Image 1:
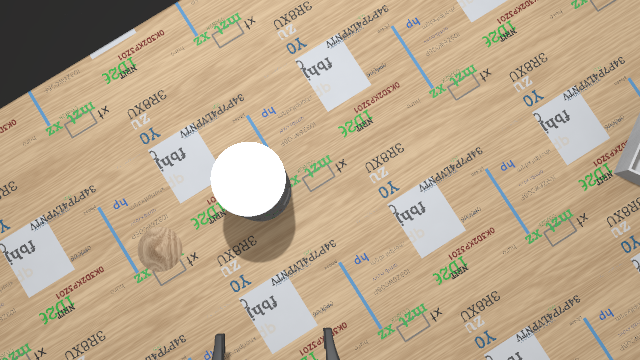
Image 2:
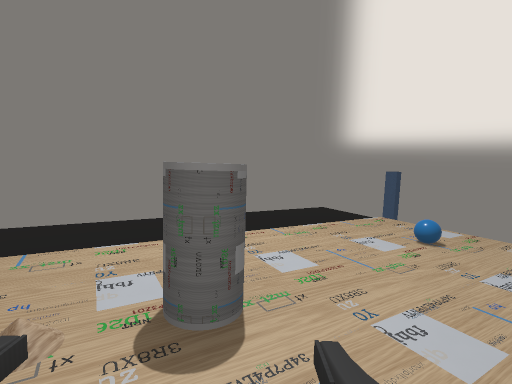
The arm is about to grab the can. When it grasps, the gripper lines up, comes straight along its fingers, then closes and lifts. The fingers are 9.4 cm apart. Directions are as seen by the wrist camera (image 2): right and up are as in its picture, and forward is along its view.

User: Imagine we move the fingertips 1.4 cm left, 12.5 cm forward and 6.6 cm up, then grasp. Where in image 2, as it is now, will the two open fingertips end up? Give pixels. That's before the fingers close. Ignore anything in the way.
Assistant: (141, 171) and (263, 175)

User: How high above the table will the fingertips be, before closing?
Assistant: 11.4 cm

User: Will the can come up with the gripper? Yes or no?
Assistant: Yes

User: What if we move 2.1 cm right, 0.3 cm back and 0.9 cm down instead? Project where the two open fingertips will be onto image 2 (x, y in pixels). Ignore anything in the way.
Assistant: (87, 378) and (380, 382)

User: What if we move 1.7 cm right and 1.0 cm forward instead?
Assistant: (97, 330) and (354, 335)
